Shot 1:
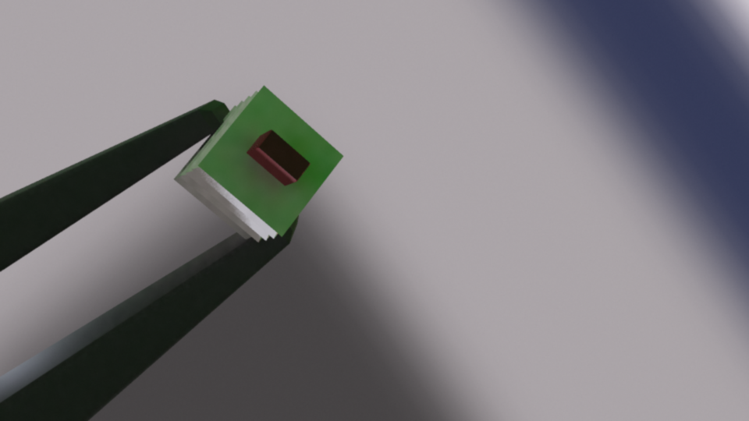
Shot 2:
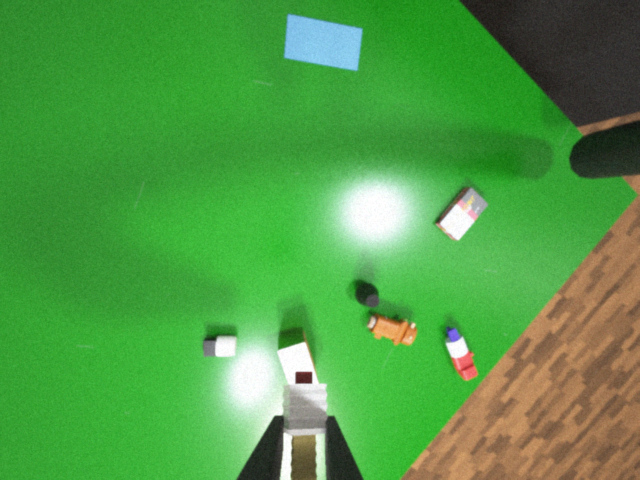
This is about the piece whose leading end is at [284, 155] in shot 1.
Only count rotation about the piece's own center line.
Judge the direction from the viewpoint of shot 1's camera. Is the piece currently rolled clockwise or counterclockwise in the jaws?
counterclockwise
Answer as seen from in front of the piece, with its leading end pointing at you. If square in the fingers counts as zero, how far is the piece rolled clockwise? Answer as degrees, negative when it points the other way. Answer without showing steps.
-16
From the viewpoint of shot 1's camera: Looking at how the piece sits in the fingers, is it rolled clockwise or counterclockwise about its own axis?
counterclockwise
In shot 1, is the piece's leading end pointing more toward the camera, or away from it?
toward
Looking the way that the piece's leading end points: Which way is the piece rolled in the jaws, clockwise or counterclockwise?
clockwise
